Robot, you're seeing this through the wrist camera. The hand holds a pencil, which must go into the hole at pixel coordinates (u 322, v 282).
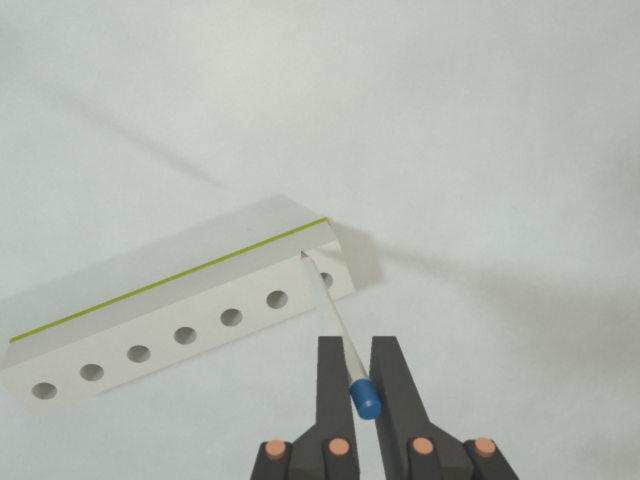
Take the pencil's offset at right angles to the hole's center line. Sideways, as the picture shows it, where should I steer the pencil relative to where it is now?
Further right
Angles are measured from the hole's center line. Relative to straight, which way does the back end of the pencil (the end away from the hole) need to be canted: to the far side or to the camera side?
Far side
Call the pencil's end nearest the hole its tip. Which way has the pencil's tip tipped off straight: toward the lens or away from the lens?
Away from the lens, by 2°.
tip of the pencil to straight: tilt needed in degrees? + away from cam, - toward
-2°
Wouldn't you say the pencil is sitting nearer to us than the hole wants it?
Yes
